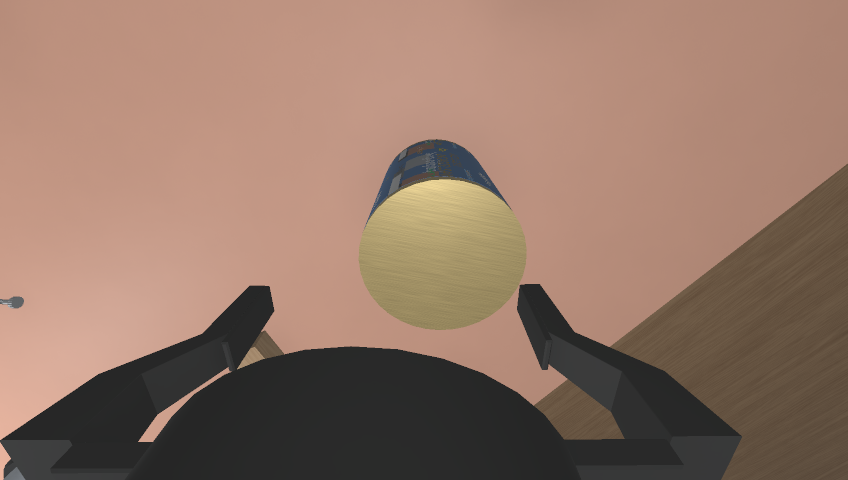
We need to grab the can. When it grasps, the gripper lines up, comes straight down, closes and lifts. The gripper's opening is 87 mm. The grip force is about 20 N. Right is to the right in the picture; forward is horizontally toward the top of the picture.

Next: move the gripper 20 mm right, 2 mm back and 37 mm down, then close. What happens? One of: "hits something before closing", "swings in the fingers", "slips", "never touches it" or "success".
success
